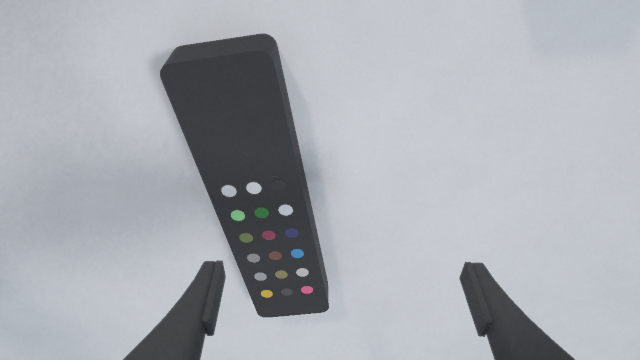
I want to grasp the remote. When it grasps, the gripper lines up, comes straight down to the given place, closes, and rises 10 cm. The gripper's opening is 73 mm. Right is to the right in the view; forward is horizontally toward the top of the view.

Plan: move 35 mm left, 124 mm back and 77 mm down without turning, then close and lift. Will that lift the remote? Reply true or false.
true

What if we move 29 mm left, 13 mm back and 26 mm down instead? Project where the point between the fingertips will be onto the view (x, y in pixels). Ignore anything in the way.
[261, 236]

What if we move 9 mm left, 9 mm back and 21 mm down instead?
[315, 238]

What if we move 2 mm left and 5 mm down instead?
[336, 255]

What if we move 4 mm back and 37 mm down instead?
[338, 198]

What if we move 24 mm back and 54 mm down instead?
[335, 208]
